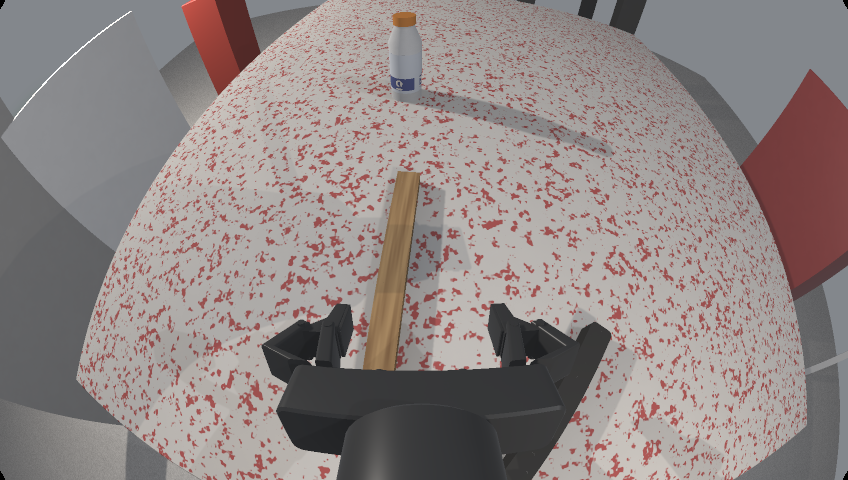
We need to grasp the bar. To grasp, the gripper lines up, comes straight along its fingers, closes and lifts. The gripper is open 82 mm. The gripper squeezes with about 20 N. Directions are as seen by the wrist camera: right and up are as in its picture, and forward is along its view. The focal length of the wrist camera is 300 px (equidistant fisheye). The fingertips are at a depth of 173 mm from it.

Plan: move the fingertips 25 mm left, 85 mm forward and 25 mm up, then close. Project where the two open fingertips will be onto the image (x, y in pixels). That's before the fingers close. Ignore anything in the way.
[346, 263] and [439, 264]

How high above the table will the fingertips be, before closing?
17 mm

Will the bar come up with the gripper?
Yes

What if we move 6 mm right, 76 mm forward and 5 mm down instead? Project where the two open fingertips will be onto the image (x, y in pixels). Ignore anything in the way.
[380, 300] and [476, 300]

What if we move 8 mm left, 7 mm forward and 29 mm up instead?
[341, 267] and [475, 267]

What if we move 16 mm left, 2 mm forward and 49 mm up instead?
[326, 235] and [462, 234]

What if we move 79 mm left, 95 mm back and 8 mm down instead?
[136, 366] and [296, 410]

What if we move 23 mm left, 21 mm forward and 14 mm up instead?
[326, 287] and [448, 289]

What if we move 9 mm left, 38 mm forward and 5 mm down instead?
[352, 309] and [465, 310]

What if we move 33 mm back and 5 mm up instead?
[336, 324] and [503, 323]
